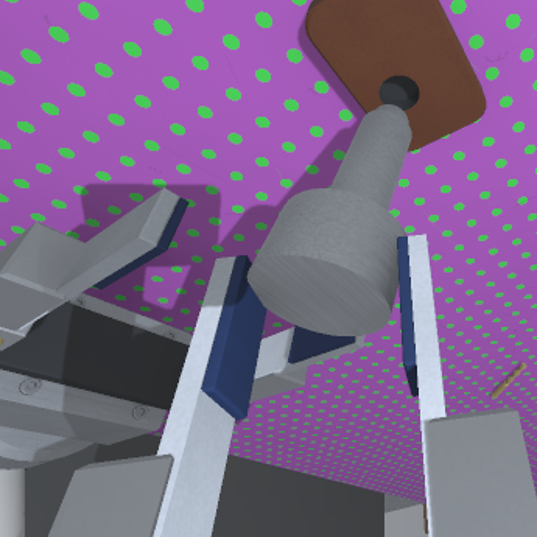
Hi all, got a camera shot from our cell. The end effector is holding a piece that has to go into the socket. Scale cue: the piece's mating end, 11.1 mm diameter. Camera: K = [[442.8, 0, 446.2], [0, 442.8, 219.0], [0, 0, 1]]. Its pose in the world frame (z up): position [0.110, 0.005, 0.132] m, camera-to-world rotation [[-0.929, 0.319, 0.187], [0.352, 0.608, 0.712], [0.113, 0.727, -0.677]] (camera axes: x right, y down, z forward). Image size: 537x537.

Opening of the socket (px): (399, 93)
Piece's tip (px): (391, 119)
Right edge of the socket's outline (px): (419, 93)
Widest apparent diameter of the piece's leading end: 35 px
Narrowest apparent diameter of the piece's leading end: 27 px
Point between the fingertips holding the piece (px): (330, 265)
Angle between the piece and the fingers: 15°
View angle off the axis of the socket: 31°
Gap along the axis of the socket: 7.2 mm
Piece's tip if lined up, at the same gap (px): (400, 106)
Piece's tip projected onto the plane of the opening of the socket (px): (390, 106)

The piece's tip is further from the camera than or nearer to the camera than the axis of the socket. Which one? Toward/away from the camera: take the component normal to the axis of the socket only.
Further

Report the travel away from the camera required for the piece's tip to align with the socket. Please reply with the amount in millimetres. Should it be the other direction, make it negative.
-4.3

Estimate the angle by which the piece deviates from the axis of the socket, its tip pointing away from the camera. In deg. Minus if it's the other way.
-1

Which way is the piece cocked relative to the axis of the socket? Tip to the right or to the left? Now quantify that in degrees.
15° right

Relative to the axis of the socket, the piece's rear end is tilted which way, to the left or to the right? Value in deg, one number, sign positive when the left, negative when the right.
15

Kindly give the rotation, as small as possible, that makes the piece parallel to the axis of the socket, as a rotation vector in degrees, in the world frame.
[-5, -14, 0]

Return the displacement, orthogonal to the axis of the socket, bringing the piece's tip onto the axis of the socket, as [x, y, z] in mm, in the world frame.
[-4.5, -2.8, 0.0]

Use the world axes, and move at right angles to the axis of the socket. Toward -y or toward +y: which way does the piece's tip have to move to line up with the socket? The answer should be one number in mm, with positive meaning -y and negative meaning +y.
2.8

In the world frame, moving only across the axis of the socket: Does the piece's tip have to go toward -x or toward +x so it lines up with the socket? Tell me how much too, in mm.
4.5 mm -x
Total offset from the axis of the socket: 5.3 mm
